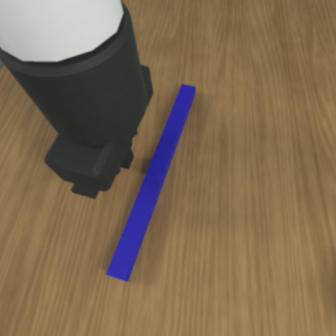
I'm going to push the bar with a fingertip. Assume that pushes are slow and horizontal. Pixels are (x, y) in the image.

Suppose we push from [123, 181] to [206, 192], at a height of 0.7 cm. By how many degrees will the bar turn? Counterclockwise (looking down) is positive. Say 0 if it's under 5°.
35
